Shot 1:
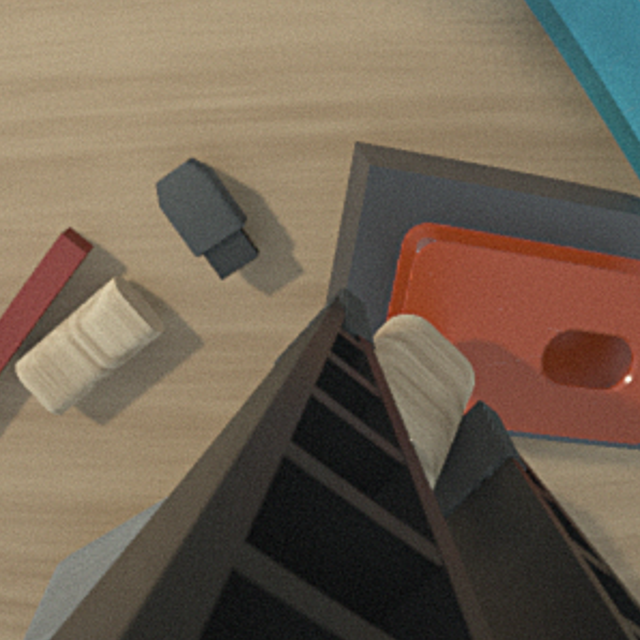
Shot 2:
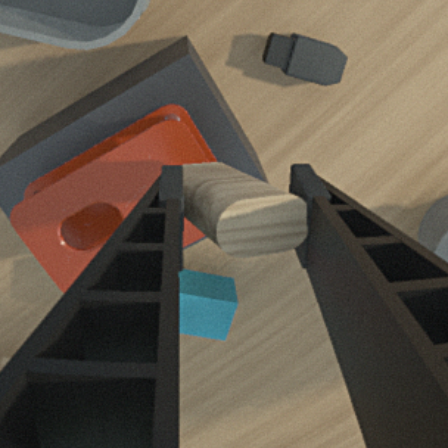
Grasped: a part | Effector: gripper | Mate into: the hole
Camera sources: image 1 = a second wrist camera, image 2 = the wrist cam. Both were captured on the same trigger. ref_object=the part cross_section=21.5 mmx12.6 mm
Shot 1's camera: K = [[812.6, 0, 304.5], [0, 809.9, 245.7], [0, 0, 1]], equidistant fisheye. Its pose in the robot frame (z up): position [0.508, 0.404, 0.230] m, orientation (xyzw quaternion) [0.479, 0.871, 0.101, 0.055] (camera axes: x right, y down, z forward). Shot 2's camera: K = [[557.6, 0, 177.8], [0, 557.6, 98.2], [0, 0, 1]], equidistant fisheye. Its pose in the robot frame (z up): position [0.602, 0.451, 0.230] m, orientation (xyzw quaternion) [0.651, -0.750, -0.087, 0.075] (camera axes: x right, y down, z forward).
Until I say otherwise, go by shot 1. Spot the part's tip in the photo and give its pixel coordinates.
(425, 362)
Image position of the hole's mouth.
(589, 362)
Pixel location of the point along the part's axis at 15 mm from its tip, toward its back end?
(409, 388)
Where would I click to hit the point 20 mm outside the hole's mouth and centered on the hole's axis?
(622, 398)
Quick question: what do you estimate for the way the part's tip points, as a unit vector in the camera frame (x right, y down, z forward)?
[0.32, -0.17, 0.93]
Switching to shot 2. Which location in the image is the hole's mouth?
(90, 228)
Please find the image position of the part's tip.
(199, 185)
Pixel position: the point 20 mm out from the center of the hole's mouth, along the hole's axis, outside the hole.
(80, 259)
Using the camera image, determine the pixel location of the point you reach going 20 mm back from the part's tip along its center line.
(225, 201)
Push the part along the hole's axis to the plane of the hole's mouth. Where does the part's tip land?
(197, 168)
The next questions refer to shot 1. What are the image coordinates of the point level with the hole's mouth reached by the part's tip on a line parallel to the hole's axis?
(416, 338)
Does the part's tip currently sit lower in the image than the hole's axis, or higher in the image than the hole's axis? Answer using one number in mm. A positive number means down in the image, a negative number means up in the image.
-6.3
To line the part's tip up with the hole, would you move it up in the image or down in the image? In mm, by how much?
6.3 mm down
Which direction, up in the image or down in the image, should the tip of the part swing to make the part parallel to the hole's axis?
Up
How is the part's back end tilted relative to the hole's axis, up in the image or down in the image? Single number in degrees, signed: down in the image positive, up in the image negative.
-2.9
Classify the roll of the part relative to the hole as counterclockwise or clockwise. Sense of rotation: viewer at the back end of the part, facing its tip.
Clockwise
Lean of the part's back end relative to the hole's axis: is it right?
No
